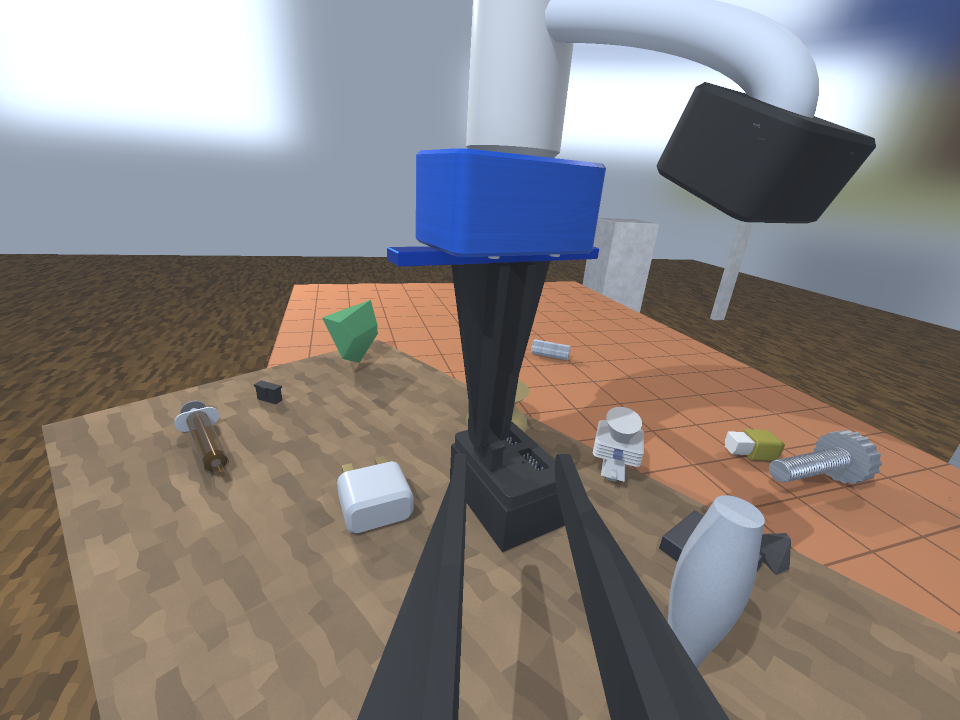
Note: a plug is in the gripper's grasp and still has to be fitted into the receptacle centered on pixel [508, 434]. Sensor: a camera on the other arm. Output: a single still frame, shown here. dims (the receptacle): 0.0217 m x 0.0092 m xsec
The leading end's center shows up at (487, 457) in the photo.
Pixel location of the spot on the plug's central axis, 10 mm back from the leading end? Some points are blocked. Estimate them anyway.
(488, 444)
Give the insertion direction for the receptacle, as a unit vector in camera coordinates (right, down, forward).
[-0.06, 0.92, 0.40]
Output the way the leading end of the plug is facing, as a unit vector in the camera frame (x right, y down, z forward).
[-0.06, 0.90, 0.43]
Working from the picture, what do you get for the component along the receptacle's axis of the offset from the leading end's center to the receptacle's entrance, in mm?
2.7 mm
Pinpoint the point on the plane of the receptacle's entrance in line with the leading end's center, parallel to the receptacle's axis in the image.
(487, 461)
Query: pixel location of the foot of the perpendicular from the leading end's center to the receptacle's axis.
(508, 431)
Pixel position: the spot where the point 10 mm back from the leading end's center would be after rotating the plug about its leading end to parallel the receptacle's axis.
(488, 443)
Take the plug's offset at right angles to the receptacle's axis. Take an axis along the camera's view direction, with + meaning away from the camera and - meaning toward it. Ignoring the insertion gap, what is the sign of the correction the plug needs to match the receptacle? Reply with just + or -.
+
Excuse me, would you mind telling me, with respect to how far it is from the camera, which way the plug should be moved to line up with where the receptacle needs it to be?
Farther from the camera
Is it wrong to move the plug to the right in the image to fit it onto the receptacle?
No
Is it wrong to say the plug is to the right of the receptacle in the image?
Yes
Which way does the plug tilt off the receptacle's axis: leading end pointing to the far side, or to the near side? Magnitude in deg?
far side, 1.8°
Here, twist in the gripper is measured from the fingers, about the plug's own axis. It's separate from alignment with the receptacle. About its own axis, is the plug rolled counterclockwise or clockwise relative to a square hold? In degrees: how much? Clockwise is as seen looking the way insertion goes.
clockwise, 0.5°
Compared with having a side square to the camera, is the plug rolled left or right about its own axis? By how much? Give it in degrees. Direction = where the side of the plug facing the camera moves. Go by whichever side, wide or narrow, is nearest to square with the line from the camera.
right, 33.4°
